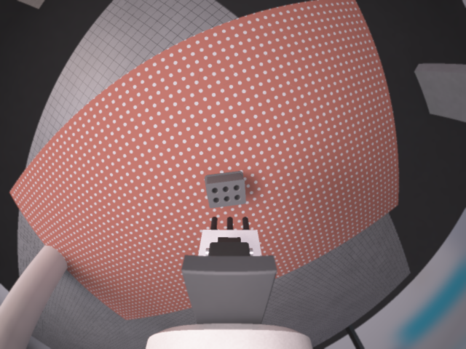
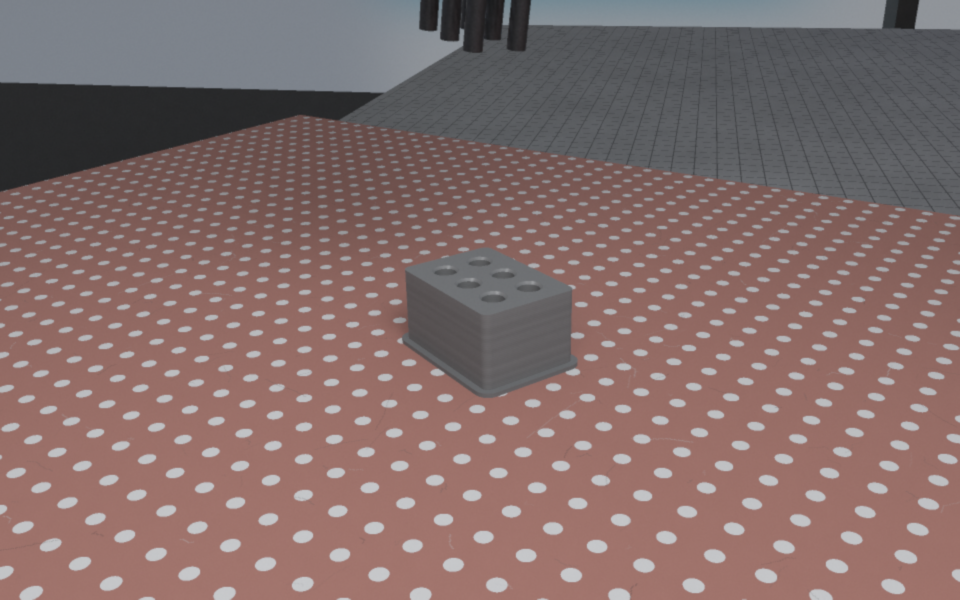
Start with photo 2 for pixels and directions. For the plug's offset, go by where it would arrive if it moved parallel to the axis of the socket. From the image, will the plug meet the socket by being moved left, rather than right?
No
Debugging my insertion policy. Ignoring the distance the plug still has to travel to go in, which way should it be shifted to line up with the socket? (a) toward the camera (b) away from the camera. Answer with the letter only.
b
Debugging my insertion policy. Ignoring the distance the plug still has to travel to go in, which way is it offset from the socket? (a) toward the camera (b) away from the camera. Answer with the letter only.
a
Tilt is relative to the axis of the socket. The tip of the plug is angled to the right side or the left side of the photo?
It is angled to the left side.
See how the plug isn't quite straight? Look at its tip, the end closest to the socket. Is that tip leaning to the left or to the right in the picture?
Left
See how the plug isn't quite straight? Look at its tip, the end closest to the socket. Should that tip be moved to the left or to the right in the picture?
Right
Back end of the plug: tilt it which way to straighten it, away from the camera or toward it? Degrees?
Away from the camera, 3°
